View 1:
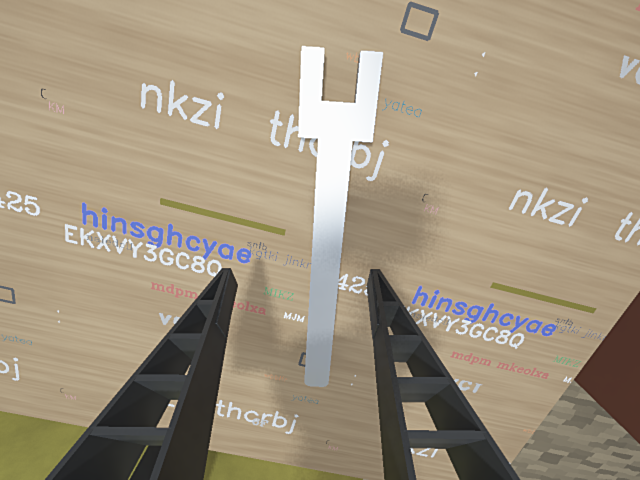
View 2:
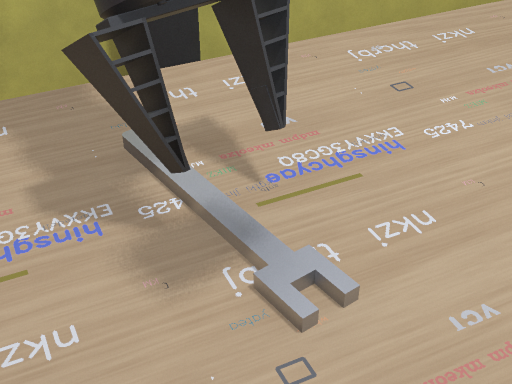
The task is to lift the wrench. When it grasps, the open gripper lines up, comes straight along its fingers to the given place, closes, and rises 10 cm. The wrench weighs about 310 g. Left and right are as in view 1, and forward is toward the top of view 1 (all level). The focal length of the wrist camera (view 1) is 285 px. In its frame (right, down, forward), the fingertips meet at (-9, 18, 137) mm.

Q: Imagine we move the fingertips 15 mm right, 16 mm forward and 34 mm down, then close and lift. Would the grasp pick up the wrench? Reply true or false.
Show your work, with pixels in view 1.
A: Open fingertips: (275, 224) and (387, 225)
Their height above the table: 6 mm
Way in: clear.
The fingers overlap it by 8 mm from their tips.
Width at the pads: 17 mm
Once gripped, the pads press on it head-on.
Weight: about 310 g
Center of mass: (327, 235)
The pads can hold that.
Answer: true
